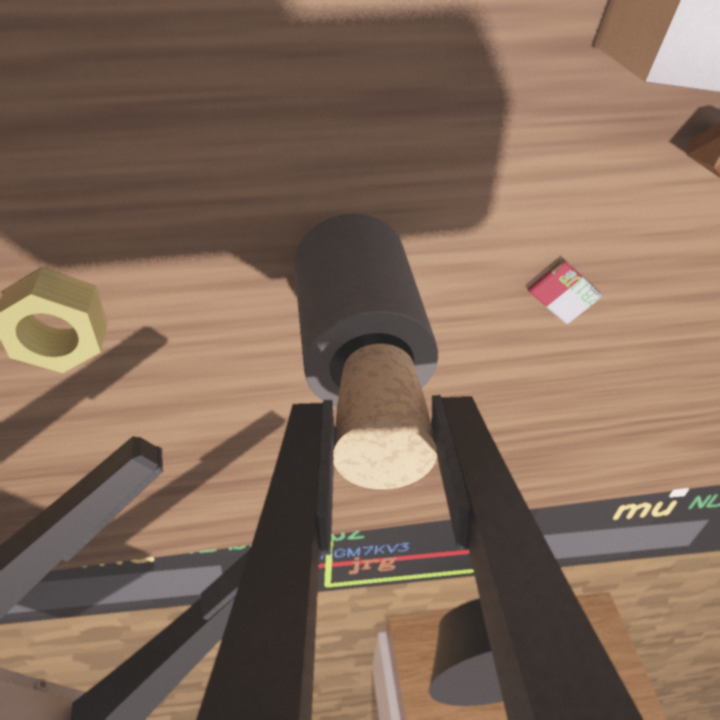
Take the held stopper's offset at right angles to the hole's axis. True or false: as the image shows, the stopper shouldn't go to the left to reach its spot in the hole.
False

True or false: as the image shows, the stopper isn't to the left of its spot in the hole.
True

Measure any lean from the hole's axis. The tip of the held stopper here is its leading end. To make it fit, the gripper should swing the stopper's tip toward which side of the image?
Left

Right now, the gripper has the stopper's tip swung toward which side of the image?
Right

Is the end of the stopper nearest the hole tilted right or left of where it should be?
right

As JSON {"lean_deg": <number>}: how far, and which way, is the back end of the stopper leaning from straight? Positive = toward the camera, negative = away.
{"lean_deg": 3}

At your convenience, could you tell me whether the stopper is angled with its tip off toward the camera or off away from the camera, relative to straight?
Away

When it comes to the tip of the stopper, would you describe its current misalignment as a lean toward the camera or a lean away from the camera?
Away
